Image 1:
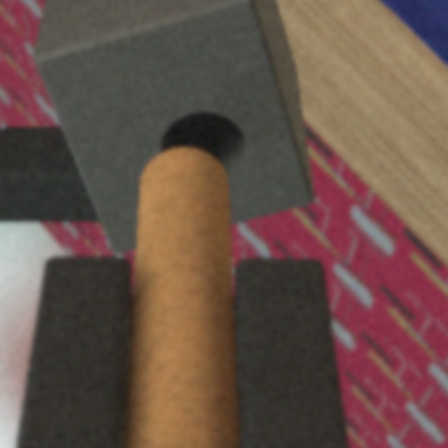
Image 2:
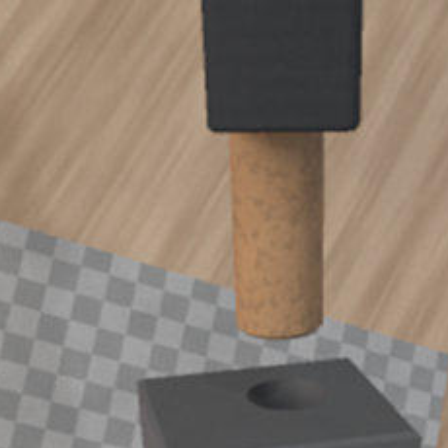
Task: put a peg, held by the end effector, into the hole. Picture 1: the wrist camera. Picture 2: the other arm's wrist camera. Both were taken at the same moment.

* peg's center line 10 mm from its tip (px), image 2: (278, 242)
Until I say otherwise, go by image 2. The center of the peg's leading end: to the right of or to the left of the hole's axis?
left
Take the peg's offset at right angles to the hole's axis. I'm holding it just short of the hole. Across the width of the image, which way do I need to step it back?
To the right.
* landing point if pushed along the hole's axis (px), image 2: (281, 400)
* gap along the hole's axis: 9.3 mm
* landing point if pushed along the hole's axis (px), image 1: (185, 144)
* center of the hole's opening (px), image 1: (203, 150)
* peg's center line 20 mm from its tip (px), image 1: (183, 281)
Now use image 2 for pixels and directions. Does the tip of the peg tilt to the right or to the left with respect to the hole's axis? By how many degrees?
0°
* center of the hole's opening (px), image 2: (288, 393)
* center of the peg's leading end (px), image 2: (280, 327)
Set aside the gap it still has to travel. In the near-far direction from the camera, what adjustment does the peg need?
Move it farther from the camera.
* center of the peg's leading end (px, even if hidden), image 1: (184, 183)
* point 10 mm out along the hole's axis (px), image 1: (204, 192)
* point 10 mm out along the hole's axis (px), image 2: (287, 316)
